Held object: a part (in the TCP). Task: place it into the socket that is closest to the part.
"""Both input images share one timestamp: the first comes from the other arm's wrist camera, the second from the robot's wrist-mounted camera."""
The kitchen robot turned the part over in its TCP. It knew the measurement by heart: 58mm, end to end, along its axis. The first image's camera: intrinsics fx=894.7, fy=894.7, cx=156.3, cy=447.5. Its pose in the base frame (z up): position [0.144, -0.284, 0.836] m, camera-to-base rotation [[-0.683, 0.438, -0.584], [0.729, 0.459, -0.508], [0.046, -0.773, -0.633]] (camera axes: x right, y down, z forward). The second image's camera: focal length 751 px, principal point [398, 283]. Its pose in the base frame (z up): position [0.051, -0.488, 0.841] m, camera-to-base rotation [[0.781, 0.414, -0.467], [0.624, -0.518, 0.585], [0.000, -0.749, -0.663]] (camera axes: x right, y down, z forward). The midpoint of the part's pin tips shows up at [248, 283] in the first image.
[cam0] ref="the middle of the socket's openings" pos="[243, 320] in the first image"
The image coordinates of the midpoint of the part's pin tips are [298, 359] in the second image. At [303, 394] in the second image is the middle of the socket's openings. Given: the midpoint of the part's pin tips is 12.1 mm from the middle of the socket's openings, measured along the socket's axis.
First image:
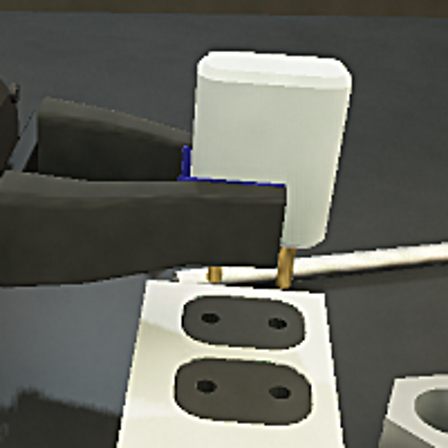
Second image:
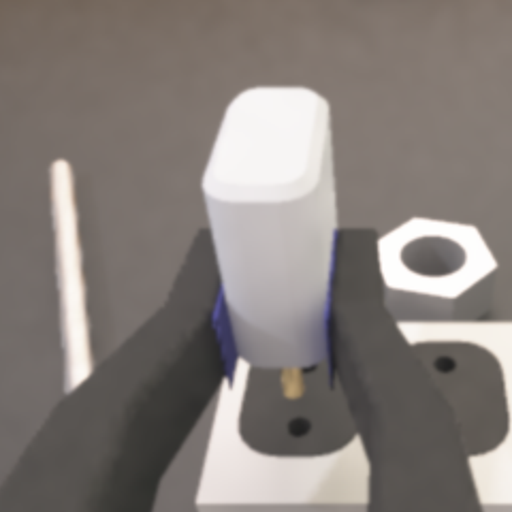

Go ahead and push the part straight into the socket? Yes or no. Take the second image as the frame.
Yes. It's lined up and straight, so push it straight in.
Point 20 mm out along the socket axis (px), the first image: [251, 257]
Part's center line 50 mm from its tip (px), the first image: [271, 98]
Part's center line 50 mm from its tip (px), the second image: [274, 170]
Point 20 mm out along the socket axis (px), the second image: [295, 334]
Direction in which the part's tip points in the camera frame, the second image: [0.00, 0.75, 0.66]
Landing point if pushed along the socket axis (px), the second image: [303, 394]
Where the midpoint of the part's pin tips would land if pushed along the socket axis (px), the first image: [243, 320]
